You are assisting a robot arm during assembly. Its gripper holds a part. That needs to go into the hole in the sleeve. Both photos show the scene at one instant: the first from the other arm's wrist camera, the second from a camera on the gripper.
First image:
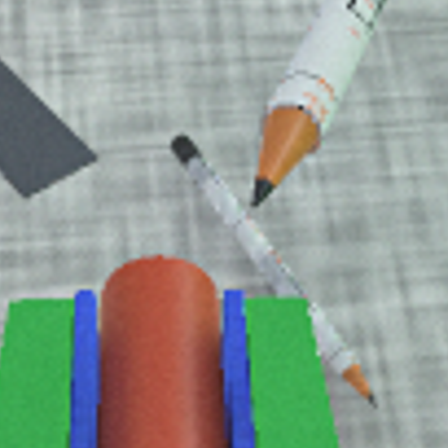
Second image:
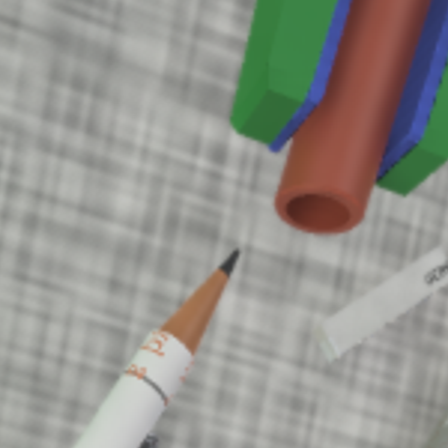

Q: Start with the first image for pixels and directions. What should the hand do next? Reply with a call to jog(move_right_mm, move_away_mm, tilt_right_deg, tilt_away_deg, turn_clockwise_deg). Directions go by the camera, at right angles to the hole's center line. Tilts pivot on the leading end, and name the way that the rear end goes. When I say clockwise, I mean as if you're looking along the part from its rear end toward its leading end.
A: jog(-11.0, 4.3, -20, -1, 0)
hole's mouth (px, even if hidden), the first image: (159,299)
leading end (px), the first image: (254,205)
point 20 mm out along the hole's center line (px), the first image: (157,188)
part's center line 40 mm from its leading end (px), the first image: (341,29)
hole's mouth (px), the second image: (317,212)
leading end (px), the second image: (238,250)
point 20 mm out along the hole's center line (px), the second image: (273,359)
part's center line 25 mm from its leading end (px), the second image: (131,409)
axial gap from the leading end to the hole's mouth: 10.1 mm
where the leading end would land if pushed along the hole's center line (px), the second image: (261,170)
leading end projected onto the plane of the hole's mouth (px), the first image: (259,263)
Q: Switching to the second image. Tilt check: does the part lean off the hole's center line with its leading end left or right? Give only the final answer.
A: right
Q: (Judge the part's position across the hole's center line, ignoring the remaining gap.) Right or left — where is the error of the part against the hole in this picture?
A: Left
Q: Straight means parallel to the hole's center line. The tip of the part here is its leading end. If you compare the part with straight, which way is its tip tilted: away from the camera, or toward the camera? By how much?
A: Away from the camera, 5 degrees
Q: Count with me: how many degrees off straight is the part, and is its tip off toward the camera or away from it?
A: 5 degrees, away from the camera.
